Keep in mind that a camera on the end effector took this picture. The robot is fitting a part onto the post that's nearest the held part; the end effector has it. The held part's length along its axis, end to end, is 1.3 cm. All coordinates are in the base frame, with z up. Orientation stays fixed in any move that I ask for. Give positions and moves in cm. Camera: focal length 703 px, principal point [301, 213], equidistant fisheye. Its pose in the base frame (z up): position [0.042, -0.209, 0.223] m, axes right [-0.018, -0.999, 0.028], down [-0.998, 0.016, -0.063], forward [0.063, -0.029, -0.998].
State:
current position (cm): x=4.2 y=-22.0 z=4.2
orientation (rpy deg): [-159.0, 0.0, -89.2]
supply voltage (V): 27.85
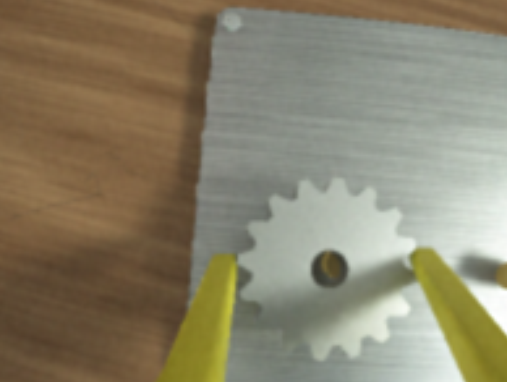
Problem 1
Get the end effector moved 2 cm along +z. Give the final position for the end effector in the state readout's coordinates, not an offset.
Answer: x=4.2 y=-22.0 z=6.2
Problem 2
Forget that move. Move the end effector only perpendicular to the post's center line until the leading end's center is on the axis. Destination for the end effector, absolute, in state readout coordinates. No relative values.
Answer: x=4.3 y=-22.6 z=4.2
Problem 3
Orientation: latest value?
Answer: [-159.0, 0.0, -89.2]
